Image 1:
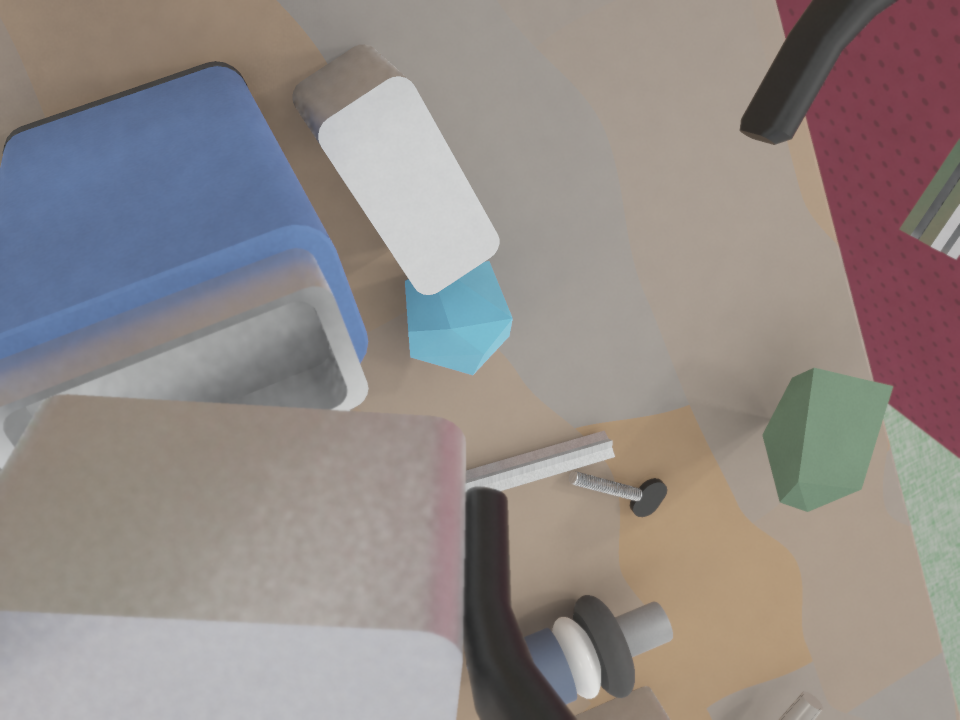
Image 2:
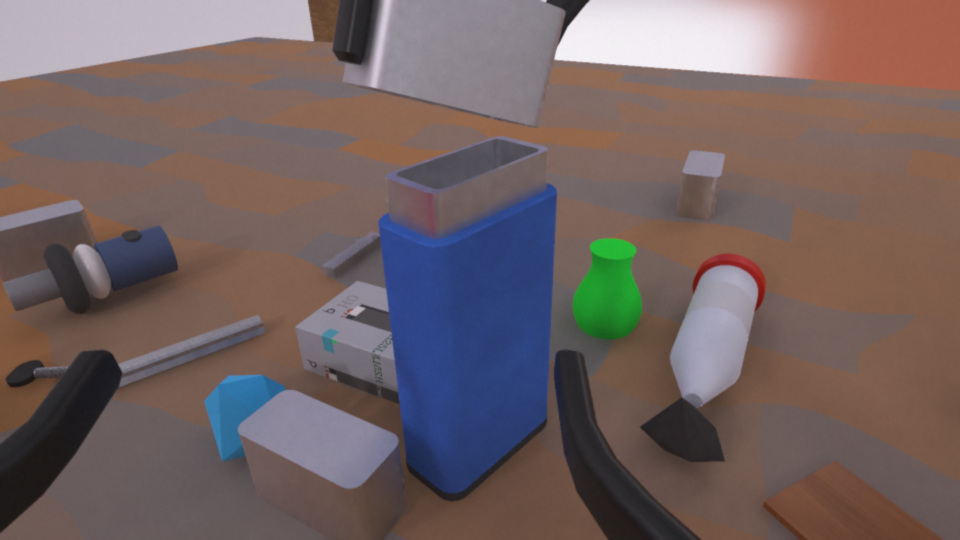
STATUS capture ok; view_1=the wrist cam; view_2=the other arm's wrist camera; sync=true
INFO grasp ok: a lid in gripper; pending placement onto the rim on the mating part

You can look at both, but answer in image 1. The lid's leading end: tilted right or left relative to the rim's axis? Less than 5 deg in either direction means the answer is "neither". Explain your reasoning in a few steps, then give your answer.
Leading end at [258, 476]
30 mm back along its center line: [203, 681]
If it were straight, that would be at [302, 649]
The difference has a component of 104.6 px left
At about 10.15 px/mm, that's 104.6 / 10.15 = 10.3 mm
Its tail end leans asin(10.3 / 30) = 20° that way, so its leading end points right
Answer: Right
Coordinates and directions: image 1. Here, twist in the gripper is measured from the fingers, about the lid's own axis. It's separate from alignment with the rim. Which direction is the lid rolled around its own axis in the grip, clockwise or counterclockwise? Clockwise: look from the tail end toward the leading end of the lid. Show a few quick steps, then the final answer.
Across its leading end, its midline runs from [50, 464] to [462, 487]
Square in the fingers, that would run from [54, 476] to [462, 476]
So it's rolled about 4° clockwise
Answer: Clockwise
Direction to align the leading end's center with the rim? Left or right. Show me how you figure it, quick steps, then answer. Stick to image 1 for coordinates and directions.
Leading end at [258, 476], rim at [185, 409]
Gap along the axis ≈ 17.0 mm
Pushed straight on, it lands at [240, 406]
Its miss has a component of 54.3 px right
Scale that way ≈ 7.32 px/mm
Offset = 54.3 / 7.32 = 7.4 mm
Answer: Left
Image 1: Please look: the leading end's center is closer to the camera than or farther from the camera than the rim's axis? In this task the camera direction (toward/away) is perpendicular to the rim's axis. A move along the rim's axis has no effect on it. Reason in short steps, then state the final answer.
Image 1: leading end at [258, 476], rim at [185, 409]
Image 2: leading end at [443, 106], rim at [470, 161]
Let g be the gap along the axis, d the offset away from image 1's camera, and s the offset to the right in image 1
s ≈ 7.4 mm
In image 1 it looks 10.1 mm out along the axis: 0.55 g + 0.84 d - 0.04 s = 10.1
In image 2 it looks 15.1 mm out along the axis: 0.95 g + 0.27 d - 0.18 s = 15.1
Solving: g = 16.9 mm, d = 1.3 mm
Answer: Farther
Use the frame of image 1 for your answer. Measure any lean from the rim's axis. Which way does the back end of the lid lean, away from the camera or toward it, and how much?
Away from the camera, 5 degrees.
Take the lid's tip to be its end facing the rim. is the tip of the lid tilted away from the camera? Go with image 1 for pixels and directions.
no
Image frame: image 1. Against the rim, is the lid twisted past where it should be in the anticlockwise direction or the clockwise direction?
clockwise
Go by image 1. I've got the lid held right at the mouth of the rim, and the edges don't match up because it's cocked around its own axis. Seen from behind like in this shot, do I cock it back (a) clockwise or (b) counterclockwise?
b
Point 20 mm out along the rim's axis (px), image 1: [200, 496]
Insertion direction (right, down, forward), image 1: [-0.34, -0.50, 0.80]
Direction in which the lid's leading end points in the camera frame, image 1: [0.00, -0.61, 0.80]
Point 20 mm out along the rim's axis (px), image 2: [468, 92]
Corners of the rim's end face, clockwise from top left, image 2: [380, 175], [499, 135], [552, 148], [433, 195]
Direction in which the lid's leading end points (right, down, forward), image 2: [-0.22, 0.95, 0.24]
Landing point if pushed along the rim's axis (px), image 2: [446, 165]
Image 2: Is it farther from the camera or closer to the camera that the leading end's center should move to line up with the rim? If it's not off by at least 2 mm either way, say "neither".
Farther
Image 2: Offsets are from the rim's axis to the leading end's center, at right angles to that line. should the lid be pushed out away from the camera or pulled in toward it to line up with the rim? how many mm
pushed out away from the camera, 2.7 mm
